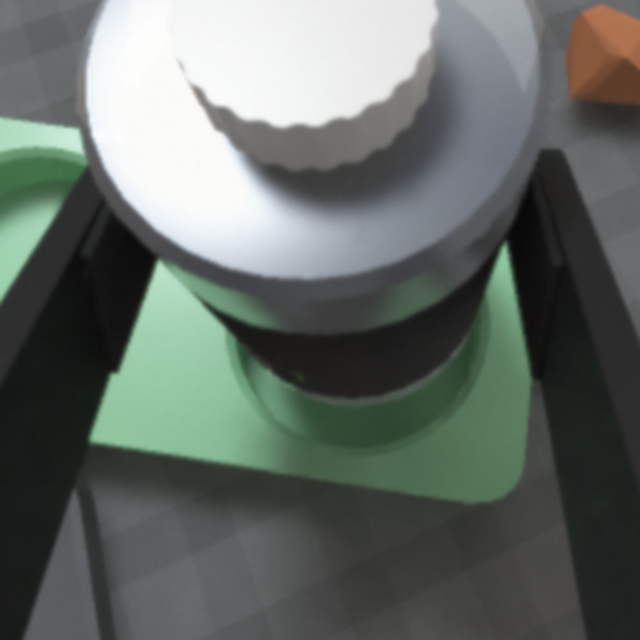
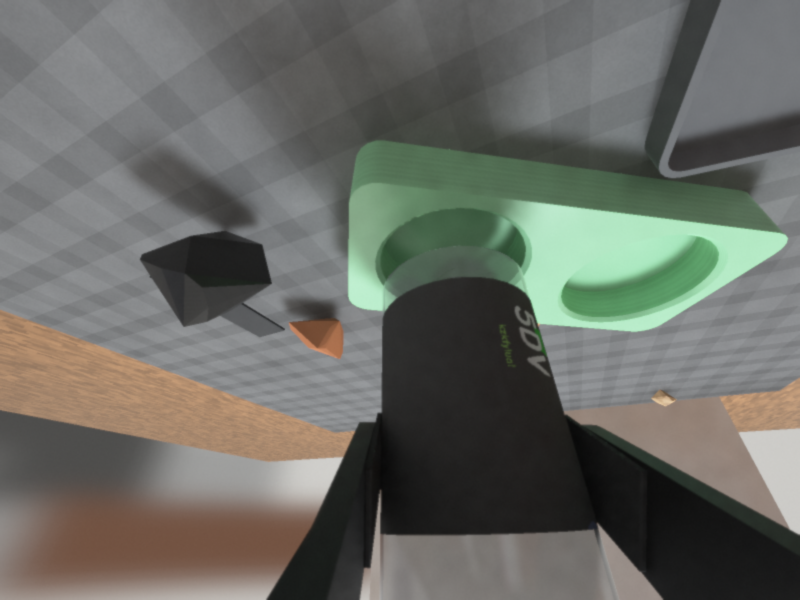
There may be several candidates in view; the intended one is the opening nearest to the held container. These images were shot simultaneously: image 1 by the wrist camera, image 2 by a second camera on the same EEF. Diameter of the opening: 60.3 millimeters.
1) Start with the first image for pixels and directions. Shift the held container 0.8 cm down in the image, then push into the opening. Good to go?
Not yet. Swing the held container's tail end 2.1 deg right, pivoting on its leading end. Then make that move, and guide it straight in.
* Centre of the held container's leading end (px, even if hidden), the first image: (356, 280)
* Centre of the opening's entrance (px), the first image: (358, 317)
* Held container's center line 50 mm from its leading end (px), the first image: (342, 210)
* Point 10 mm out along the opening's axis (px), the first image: (357, 308)
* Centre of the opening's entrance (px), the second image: (451, 268)
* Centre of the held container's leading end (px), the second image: (451, 290)
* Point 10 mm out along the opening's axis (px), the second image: (453, 287)
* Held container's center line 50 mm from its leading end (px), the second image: (467, 408)
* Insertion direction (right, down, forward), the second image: [0.01, -0.83, 0.56]
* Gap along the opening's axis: 0.6 cm
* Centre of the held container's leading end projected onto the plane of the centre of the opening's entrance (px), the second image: (450, 279)
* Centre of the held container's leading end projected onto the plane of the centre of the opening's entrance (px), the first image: (357, 286)
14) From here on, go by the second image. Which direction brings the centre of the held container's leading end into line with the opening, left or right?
Right
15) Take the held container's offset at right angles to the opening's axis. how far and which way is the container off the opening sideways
1 mm left
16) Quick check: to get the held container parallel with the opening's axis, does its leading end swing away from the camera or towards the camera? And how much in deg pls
Away, 0.4 deg
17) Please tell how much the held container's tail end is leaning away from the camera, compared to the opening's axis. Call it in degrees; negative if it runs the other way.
0.4
